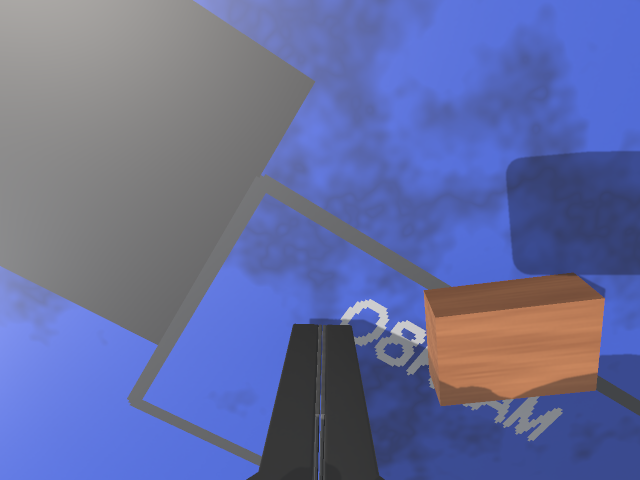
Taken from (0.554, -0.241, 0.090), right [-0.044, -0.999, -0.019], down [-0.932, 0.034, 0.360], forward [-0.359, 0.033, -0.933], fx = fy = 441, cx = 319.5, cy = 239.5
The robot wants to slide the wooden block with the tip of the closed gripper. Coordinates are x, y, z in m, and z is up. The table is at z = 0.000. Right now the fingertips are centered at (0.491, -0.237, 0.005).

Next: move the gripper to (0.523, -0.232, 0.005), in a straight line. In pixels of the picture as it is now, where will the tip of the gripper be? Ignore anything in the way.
(289, 235)

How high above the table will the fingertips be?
0.005 m

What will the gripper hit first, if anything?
Nothing

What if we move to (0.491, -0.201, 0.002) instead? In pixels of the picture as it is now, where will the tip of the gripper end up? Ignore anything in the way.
(169, 357)

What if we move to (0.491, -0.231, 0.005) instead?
(292, 363)

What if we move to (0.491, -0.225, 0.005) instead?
(266, 363)
